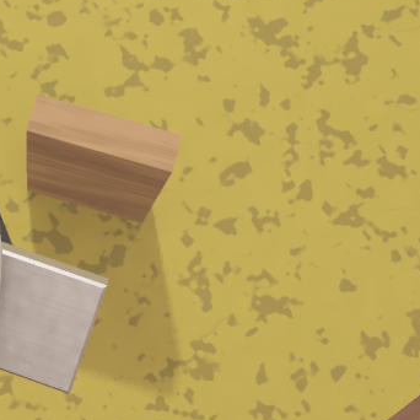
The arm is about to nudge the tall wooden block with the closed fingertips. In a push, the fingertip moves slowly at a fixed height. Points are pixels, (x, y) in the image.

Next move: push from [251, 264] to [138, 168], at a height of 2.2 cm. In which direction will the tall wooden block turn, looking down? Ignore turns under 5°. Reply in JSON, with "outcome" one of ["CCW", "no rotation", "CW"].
{"outcome": "CCW"}
